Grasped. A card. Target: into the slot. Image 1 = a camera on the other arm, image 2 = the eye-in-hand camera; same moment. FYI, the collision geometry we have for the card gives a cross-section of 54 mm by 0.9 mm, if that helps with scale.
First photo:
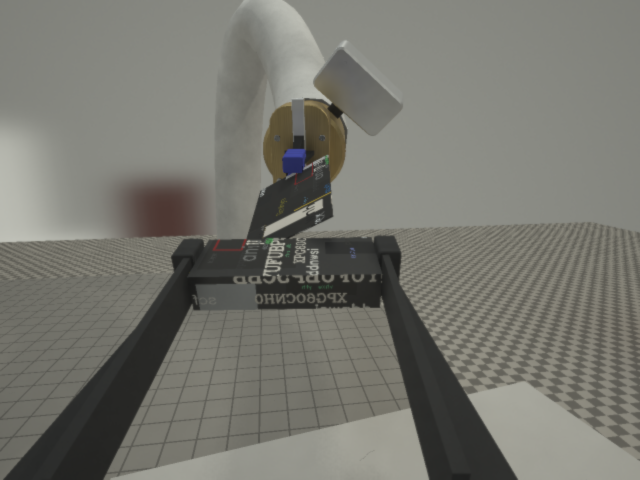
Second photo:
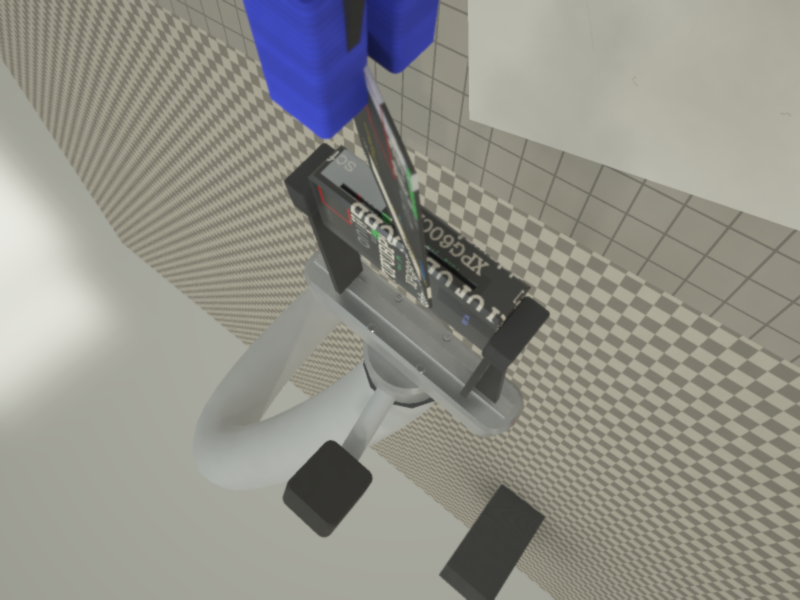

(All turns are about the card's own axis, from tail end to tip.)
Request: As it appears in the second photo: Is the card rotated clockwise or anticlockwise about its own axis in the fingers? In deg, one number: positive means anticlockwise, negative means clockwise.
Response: -28

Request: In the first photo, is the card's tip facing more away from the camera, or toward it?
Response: toward

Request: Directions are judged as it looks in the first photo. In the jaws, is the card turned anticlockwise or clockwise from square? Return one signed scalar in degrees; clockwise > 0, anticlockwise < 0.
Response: -28
